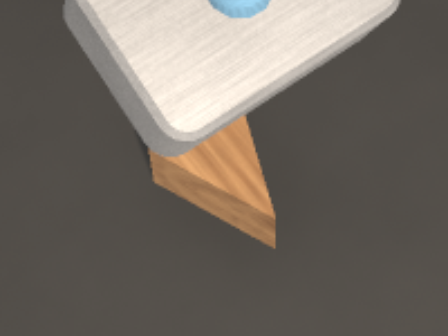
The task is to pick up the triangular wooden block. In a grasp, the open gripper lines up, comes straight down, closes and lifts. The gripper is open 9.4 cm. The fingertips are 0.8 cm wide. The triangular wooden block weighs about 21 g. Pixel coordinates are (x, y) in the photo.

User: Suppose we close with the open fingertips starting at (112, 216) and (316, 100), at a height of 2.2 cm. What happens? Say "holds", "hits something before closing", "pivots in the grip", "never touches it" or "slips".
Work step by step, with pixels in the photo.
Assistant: Way in: clear.
The fingers overlap it by 0.9 cm from their tips.
Width at the pads: 3.3 cm
Once gripped, the pads press on it about 20° from head-on.
Weight: about 21 g
Center of mass: (221, 168), 0.3 cm horizontally from the middle of where it's gripped
The pads can hold that.
Answer: holds
